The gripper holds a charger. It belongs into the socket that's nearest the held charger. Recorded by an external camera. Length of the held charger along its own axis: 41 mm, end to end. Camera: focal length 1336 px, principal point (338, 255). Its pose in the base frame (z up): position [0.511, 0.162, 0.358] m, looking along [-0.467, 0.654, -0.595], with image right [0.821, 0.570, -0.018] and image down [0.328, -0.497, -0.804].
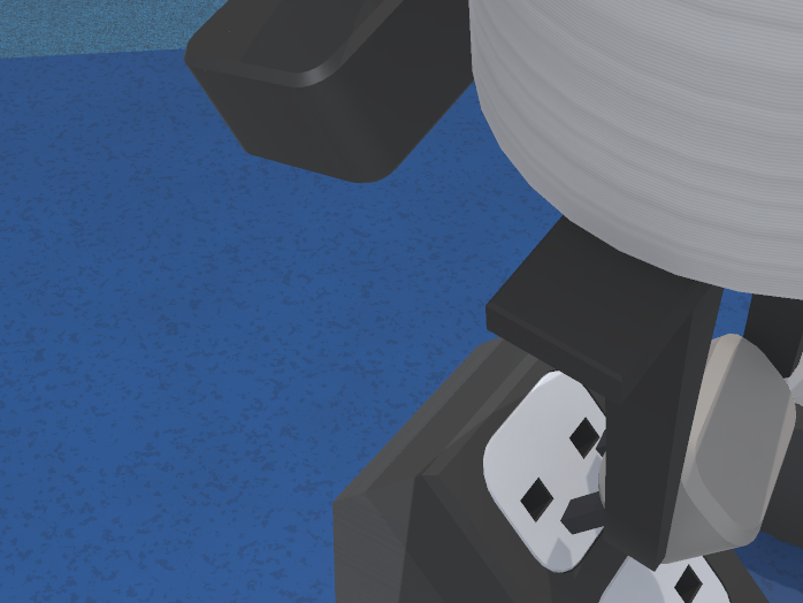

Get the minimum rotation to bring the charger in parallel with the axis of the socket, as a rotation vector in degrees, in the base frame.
[3, 0, -3]
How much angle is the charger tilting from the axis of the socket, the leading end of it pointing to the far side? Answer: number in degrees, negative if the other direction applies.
-3
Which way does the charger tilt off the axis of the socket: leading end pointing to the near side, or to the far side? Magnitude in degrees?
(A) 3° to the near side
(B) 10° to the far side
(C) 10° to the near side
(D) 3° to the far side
A
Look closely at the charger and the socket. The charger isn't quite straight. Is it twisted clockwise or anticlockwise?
anticlockwise
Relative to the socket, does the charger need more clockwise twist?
Yes.
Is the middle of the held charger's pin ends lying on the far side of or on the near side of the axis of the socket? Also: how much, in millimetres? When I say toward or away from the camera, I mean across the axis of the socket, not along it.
far side, 2.4 mm
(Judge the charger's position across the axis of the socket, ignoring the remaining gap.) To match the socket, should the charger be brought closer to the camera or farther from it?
Closer
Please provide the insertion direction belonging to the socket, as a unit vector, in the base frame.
[-0.73, 0.00, -0.69]
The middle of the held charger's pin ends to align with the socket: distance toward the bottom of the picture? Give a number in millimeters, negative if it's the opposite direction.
-4.0
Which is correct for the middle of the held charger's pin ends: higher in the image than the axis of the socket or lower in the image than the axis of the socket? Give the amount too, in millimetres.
lower, 4.0 mm
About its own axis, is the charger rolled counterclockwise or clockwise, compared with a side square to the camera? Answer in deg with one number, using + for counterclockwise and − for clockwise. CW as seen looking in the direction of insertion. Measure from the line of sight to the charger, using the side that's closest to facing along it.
33
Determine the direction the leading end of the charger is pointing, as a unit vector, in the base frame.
[-0.72, -0.06, -0.69]
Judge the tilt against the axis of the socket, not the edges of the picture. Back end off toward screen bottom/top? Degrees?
Toward screen top, 2°
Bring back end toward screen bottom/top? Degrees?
Toward screen bottom, 2°
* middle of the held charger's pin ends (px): (587, 481)
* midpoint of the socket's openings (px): (561, 467)
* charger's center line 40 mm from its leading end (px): (744, 432)
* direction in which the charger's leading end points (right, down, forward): [-0.62, 0.35, 0.71]
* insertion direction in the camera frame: [-0.58, 0.31, 0.75]
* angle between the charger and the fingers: 46°
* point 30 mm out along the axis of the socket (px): (669, 438)
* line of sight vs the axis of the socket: 47°
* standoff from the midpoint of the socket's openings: 3.8 mm
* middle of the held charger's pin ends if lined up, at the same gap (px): (574, 464)
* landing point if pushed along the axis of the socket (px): (574, 484)
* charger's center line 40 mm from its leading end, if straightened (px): (739, 441)
